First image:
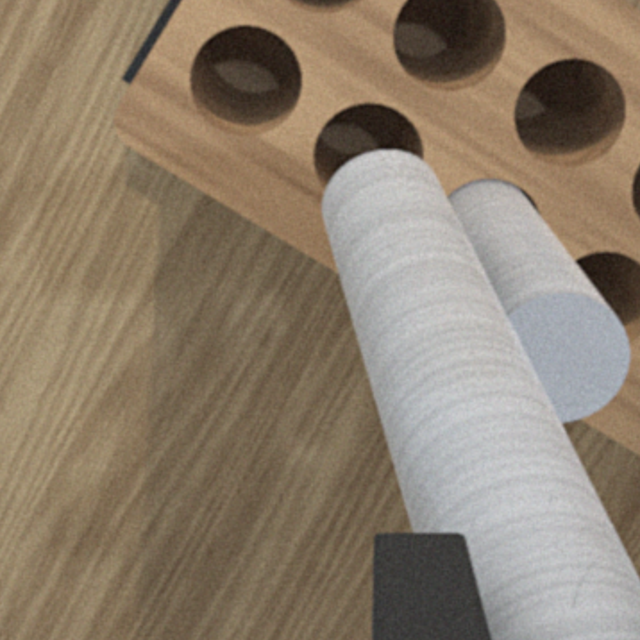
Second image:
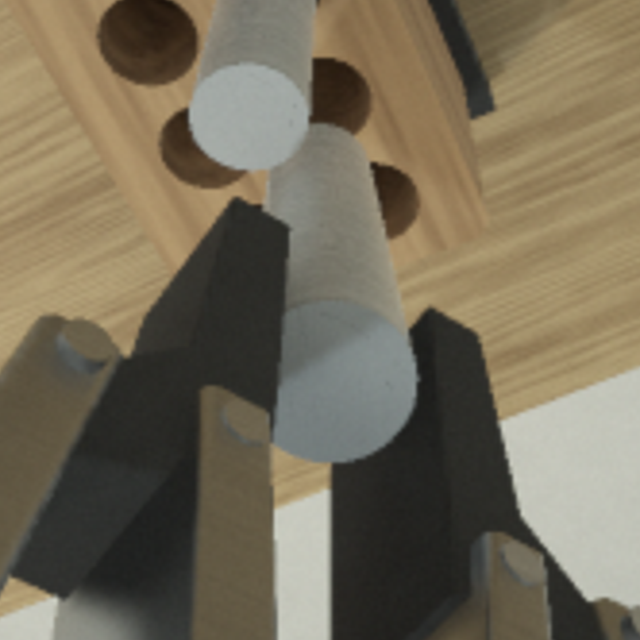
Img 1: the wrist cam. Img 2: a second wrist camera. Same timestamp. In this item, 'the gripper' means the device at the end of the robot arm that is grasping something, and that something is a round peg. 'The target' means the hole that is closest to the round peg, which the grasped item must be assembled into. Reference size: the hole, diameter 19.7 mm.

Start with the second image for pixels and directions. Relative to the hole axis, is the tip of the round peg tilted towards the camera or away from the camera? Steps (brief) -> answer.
Tip at [319, 173]
50 mm back along its center line: [323, 257]
If it were straight, that would be at [312, 347]
The difference has a component of 81.3 px towards the camera
At about 5.76 px/mm, that's 81.3 / 5.76 = 14.1 mm
Its back end leans asin(14.1 / 50) = 16° that way, so its tip points away from the camera
So: away
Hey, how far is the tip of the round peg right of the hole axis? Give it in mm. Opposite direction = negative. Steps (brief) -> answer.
Tip at [319, 173], hole at [322, 102]
Gap along the axis ≈ 28.3 mm
Pushed straight in, it lands at [322, 102]
Its miss has a component of 0.5 px left
Scale that way ≈ 5.03 px/mm
Offset = 0.5 / 5.03 = 0.1 mm
So: -0.1
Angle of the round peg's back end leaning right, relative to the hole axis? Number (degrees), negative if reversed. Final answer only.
1
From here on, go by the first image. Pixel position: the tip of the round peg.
[381, 203]
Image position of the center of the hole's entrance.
[368, 157]
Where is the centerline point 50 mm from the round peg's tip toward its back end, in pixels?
[476, 444]
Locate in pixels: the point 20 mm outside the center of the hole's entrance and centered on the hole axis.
[377, 188]
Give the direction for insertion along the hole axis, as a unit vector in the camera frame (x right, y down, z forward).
[0.00, -0.21, 0.98]
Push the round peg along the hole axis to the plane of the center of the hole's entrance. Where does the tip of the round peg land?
[368, 156]
